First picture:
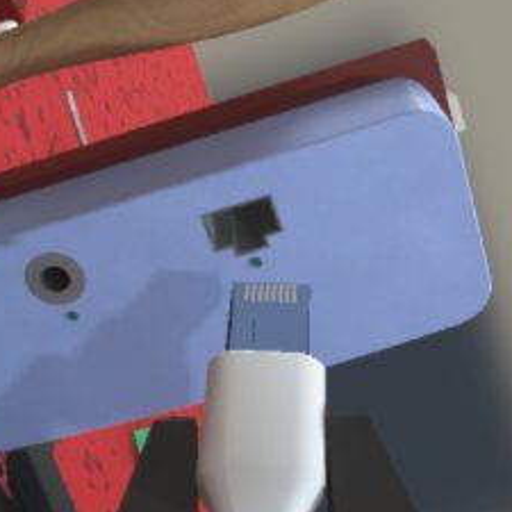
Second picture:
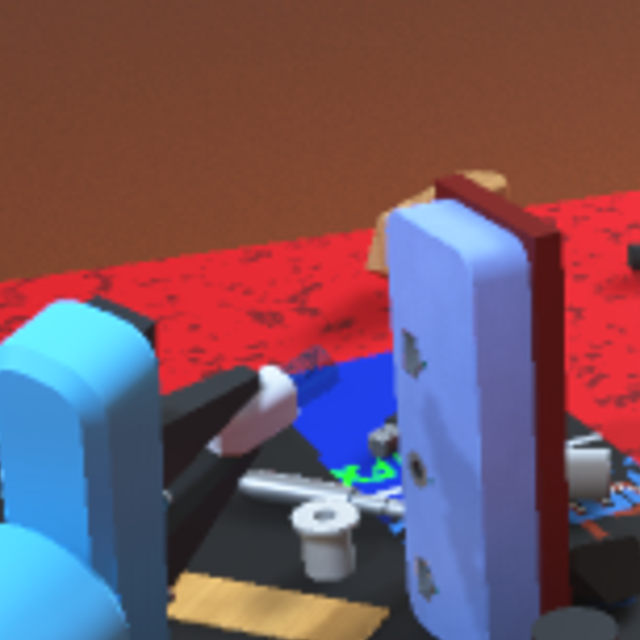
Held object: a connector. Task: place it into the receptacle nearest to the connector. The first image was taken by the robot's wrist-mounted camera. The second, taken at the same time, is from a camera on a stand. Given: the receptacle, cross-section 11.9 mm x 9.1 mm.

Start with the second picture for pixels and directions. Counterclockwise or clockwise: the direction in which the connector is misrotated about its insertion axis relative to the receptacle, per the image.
clockwise

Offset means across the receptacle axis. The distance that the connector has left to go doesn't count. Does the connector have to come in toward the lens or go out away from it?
out

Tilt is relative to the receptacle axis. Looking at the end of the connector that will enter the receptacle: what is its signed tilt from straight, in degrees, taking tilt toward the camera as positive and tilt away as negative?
-6°

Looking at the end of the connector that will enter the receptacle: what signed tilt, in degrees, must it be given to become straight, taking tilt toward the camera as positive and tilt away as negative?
6°

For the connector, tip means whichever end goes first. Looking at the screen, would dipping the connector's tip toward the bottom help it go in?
Yes

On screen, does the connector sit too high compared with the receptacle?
Yes

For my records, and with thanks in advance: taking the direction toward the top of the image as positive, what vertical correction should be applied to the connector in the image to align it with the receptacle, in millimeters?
-2.8 mm

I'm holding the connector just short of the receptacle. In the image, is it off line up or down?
up
